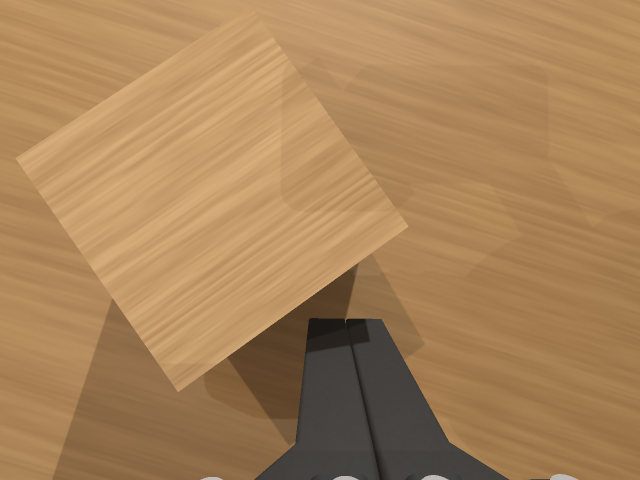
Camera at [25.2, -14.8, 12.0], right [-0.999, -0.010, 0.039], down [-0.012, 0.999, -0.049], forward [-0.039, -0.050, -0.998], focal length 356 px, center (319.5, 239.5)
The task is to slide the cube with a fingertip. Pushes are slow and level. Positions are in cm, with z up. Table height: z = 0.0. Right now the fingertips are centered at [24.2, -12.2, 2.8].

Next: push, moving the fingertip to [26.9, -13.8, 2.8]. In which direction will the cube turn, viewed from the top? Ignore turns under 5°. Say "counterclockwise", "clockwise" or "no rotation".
clockwise

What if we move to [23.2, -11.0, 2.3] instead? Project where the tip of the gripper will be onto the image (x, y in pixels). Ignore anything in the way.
[377, 401]

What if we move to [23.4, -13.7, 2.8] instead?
[373, 302]

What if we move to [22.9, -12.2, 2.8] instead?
[393, 361]

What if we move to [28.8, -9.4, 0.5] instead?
[186, 430]

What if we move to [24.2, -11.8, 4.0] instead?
[349, 392]
